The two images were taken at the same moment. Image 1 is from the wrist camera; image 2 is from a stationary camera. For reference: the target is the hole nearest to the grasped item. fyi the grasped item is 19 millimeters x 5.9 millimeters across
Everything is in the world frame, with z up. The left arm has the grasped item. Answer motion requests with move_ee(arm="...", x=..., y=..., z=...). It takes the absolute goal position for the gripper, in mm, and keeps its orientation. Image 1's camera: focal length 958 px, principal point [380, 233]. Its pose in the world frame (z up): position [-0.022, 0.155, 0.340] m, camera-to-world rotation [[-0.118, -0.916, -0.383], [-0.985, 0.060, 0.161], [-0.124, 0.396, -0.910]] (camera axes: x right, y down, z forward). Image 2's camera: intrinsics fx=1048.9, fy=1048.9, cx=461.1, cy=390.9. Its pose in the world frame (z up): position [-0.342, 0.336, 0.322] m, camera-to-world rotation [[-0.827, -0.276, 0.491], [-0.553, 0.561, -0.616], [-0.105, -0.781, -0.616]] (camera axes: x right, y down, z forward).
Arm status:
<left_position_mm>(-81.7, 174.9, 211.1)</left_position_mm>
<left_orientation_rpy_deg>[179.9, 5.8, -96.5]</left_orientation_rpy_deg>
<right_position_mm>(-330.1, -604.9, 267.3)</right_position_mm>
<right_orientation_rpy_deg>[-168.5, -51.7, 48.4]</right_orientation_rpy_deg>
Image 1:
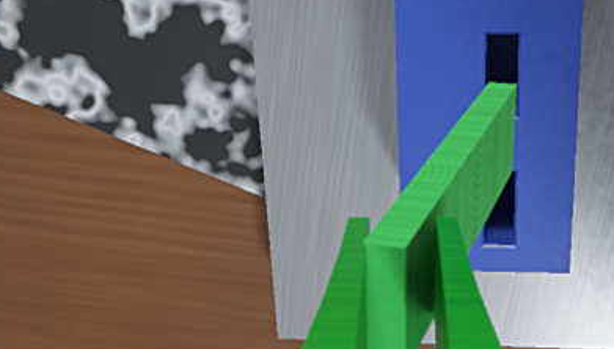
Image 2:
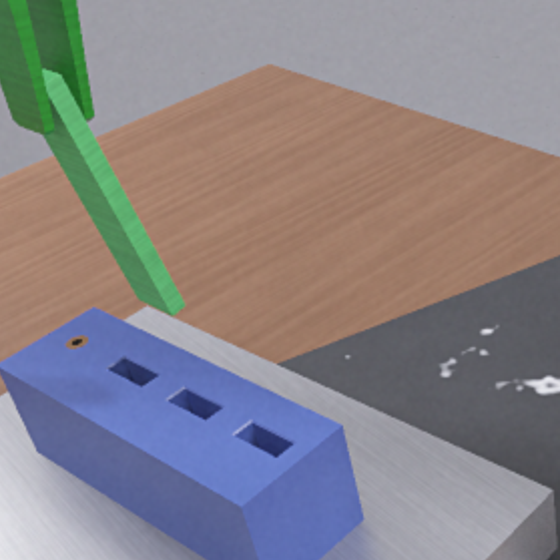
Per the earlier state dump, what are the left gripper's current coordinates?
(-81.7, 174.9, 211.1)
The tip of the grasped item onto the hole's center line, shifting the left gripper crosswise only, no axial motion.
move_ee(arm="left", x=-81.4, y=175.1, z=211.1)
